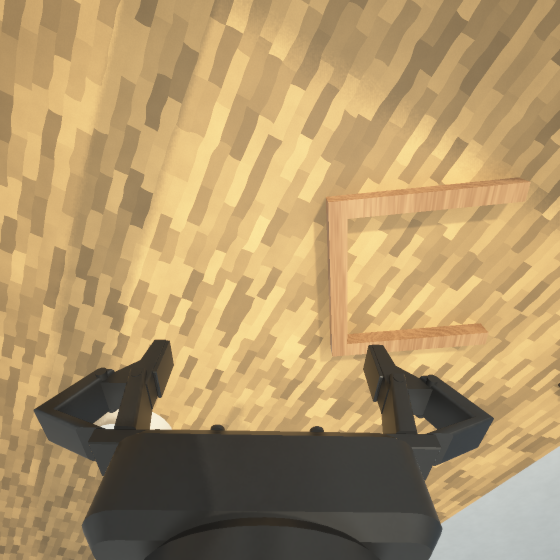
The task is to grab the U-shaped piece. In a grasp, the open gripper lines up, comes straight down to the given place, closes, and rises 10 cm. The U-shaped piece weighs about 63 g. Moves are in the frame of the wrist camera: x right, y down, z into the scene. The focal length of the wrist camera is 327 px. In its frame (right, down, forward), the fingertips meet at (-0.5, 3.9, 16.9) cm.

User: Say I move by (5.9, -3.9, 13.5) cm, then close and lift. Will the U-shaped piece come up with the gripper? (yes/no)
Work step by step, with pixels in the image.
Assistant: Open fingertips: (283, 278) and (390, 281)
Their height above the table: 0.7 cm
Way in: clear.
The fingers overlap it by 0.8 cm from their tips.
Width at the pads: 1.7 cm
Once gripped, the pads press on it head-on.
Weight: about 63 g
Center of mass: (390, 280), 5.0 cm horizontally from the middle of where it's gripped
The pads can hold that.
Answer: yes

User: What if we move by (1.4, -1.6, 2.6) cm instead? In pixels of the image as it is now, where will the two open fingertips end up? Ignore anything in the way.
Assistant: (209, 315) and (376, 320)

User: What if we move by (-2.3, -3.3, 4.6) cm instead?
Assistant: (160, 286) and (312, 290)
